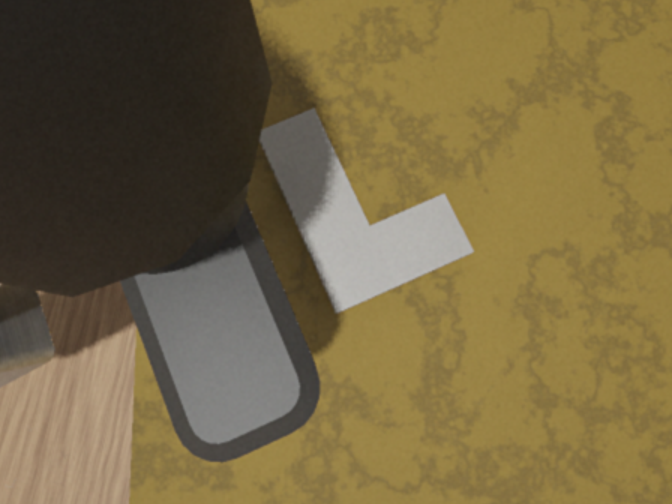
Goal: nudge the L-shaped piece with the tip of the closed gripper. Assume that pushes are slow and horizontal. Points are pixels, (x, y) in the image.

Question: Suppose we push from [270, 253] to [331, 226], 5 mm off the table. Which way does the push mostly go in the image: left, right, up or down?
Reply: right

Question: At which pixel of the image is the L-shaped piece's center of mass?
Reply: [352, 218]

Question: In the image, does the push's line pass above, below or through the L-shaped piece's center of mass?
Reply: Through it

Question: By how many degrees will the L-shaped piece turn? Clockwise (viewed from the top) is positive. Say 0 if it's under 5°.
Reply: 0
